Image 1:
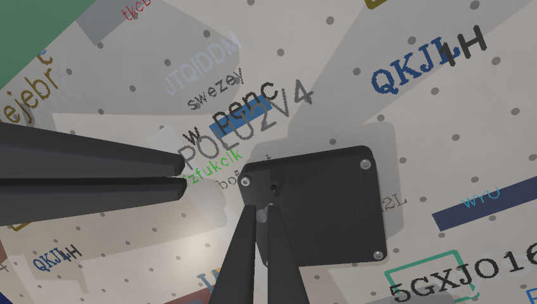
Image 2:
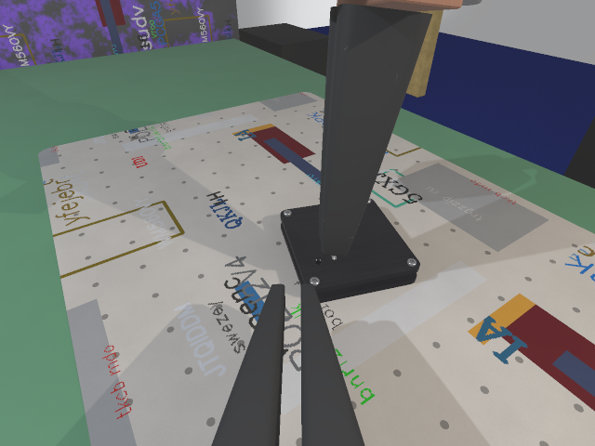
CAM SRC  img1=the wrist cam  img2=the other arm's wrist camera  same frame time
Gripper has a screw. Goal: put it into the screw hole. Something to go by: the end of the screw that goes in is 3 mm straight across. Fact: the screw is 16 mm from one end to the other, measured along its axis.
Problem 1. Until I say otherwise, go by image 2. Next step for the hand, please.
Swing the screw's rear end 6.6° right and 13.4° away from the camera, pivoting on its tip. Move the screw 9.8 mm left. Then push it straight in.
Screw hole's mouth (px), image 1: [273, 187]
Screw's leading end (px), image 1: [271, 205]
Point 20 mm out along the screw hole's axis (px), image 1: [268, 206]
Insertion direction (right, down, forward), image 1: [0.16, -0.40, 0.90]
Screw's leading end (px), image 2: [334, 257]
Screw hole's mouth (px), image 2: [318, 261]
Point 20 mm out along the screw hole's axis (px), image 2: [319, 237]
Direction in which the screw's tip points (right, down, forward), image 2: [0.14, 0.62, 0.77]
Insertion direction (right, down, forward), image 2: [0.00, 0.78, 0.62]
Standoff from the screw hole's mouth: 4.2 mm
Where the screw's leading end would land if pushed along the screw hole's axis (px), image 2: [333, 262]
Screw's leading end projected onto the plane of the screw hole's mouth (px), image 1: [272, 201]
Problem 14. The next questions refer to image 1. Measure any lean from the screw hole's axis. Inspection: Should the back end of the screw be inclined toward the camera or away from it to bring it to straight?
The back end should be inclined 5.5° away from the camera.
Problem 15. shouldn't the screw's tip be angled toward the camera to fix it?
yes
